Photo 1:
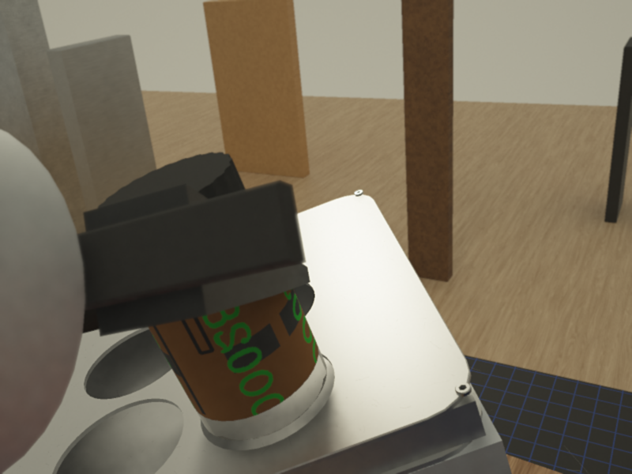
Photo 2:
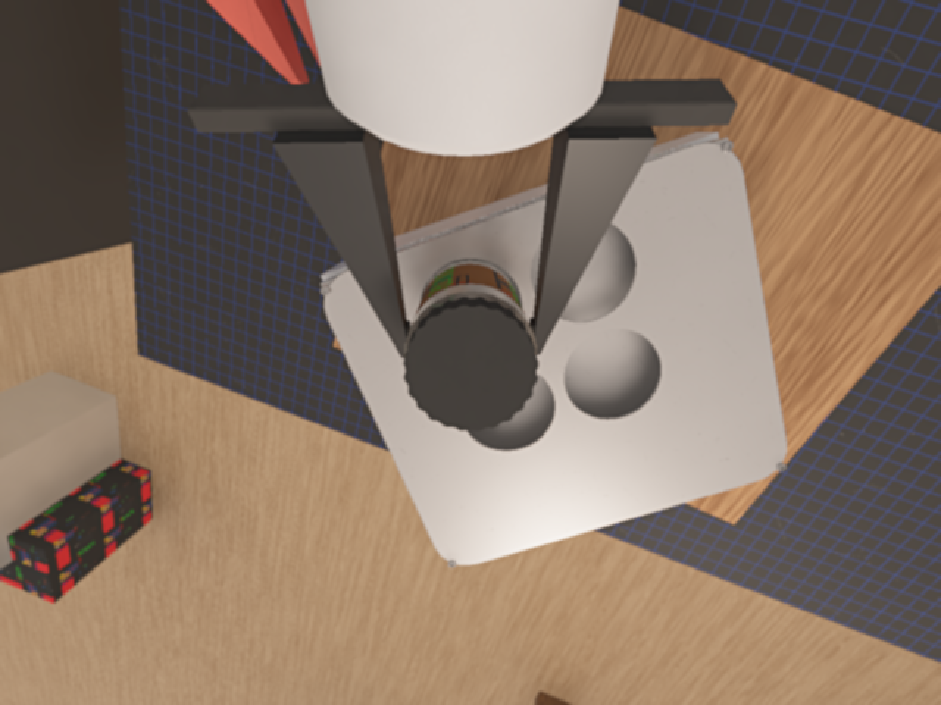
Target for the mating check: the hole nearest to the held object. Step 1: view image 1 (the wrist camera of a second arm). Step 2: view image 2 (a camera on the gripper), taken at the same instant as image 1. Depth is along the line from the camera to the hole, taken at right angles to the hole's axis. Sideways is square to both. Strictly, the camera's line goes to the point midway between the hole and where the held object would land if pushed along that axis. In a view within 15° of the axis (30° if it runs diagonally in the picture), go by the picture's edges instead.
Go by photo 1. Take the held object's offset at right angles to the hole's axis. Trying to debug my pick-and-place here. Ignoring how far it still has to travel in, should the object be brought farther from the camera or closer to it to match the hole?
Farther
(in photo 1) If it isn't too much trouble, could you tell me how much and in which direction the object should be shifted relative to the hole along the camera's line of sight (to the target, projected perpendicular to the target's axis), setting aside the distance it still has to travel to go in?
1.5 mm away from the camera
